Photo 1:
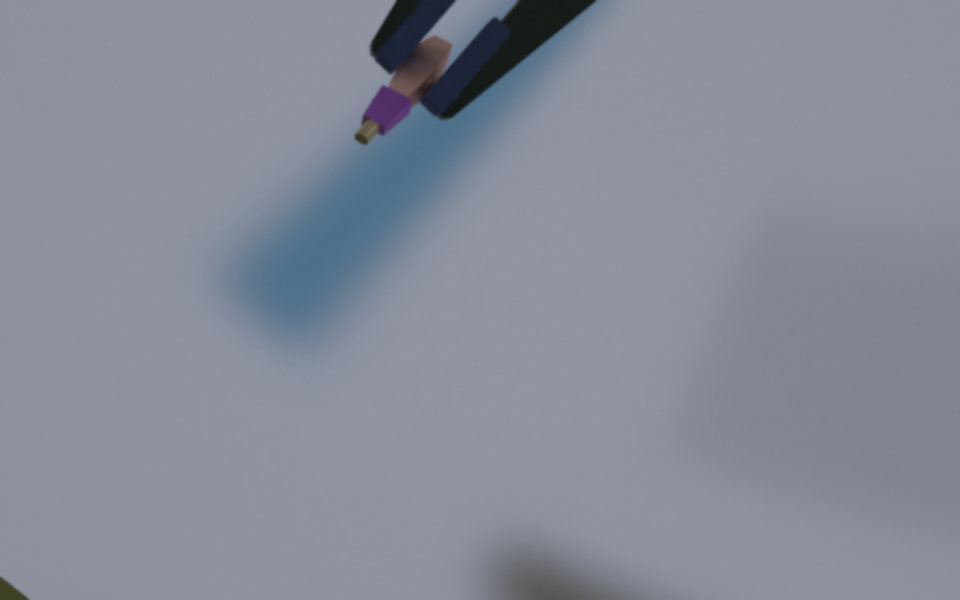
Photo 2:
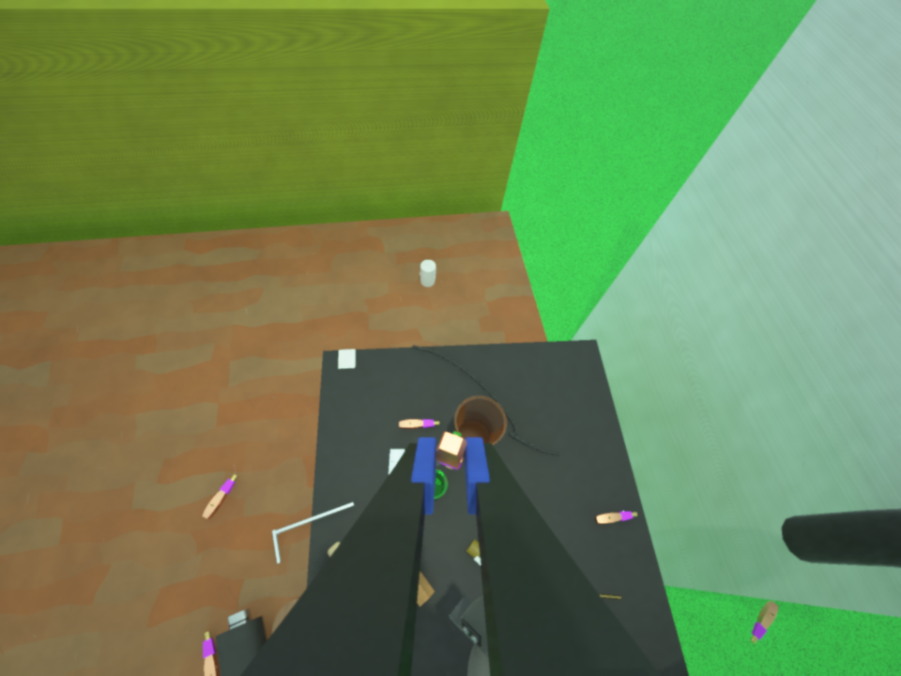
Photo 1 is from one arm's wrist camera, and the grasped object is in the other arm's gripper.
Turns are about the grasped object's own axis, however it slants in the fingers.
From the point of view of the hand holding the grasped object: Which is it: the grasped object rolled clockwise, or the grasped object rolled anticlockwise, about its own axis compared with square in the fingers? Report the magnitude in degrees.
clockwise, 21 degrees

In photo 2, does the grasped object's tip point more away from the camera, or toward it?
away

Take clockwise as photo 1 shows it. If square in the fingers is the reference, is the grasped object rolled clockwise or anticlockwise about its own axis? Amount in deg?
anticlockwise, 21 degrees

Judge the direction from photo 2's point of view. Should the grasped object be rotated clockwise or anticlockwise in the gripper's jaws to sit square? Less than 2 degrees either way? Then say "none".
anticlockwise

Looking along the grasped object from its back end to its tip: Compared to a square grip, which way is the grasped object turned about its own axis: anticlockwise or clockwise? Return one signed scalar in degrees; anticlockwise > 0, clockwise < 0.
-21
